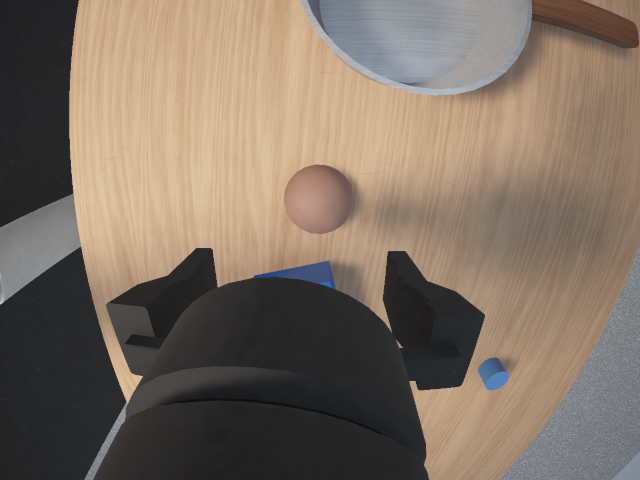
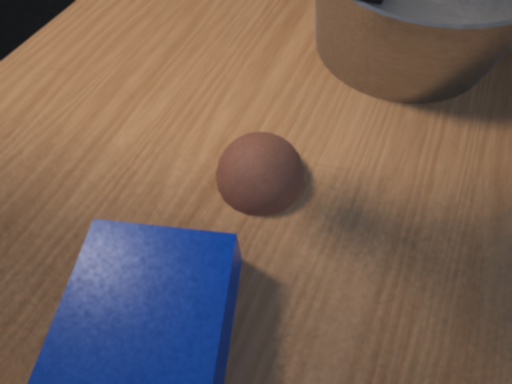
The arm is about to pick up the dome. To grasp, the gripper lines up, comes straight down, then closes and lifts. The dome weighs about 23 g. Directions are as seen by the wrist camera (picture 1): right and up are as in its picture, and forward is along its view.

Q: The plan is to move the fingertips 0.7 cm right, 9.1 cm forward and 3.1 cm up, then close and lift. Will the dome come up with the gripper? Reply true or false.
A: false
